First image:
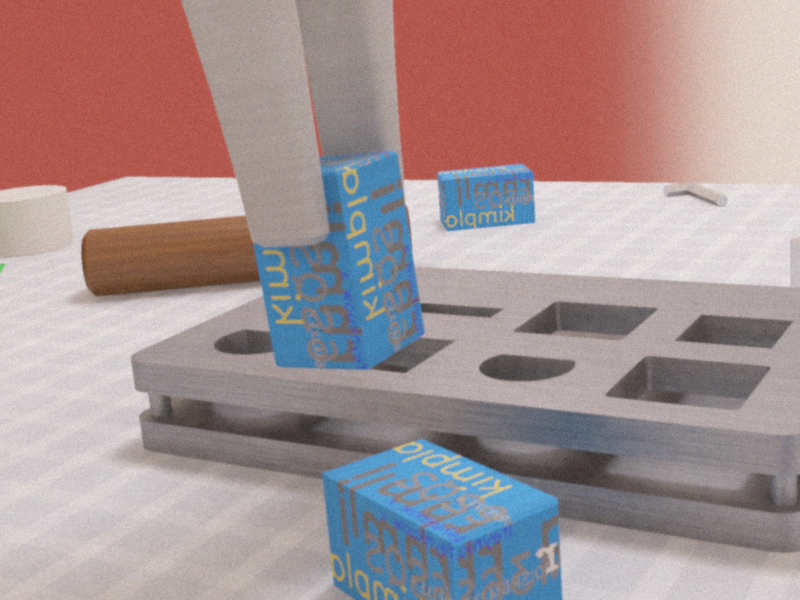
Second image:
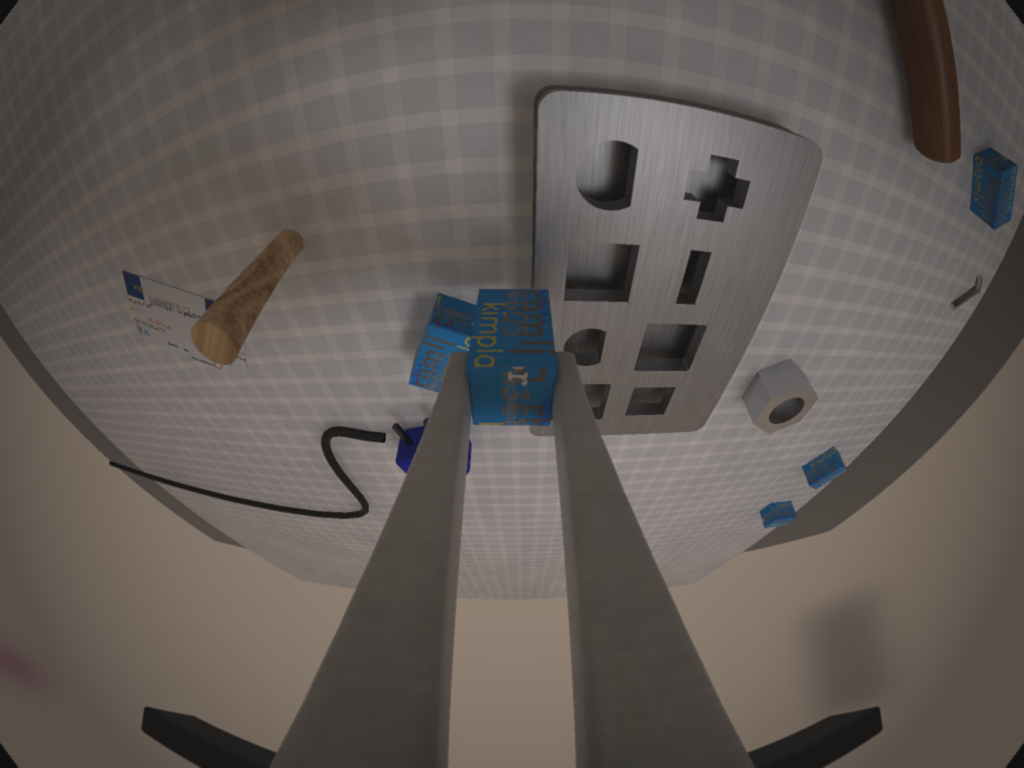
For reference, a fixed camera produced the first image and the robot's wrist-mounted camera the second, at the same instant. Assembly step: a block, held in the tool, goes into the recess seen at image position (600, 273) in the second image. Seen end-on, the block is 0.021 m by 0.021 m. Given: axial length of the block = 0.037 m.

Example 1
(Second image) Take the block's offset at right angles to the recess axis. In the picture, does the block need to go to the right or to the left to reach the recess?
It needs to go to the right.
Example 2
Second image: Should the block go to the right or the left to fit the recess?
It should go to the right.
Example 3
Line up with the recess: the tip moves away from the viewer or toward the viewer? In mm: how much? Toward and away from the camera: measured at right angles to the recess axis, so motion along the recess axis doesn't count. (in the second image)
4.6 mm toward
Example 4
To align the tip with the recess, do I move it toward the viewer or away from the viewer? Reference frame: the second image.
toward
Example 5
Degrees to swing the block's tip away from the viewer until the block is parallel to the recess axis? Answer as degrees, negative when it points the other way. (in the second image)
-4
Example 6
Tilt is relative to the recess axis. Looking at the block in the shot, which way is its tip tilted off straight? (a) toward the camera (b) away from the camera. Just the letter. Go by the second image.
b
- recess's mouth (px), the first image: [385, 351]
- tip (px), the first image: [351, 351]
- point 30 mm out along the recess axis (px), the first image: [373, 217]
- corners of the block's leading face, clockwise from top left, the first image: [280, 367], [337, 335], [421, 336], [368, 370]
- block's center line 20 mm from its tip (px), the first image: [334, 251]
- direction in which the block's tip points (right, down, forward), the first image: [0.15, 0.96, 0.24]
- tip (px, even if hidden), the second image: [513, 316]
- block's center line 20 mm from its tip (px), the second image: [512, 356]
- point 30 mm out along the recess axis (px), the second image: [619, 333]
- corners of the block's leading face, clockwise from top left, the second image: [481, 289], [546, 290], [543, 341], [484, 340]
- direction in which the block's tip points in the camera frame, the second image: [0.02, -0.70, 0.72]
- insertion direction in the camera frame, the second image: [0.00, -0.75, 0.66]
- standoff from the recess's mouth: 10.0 mm
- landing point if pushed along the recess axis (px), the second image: [513, 298]
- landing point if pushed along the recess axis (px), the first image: [356, 400]
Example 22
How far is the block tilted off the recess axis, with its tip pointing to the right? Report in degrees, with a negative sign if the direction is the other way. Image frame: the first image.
4
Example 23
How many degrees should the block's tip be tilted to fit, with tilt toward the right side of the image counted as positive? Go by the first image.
-4°
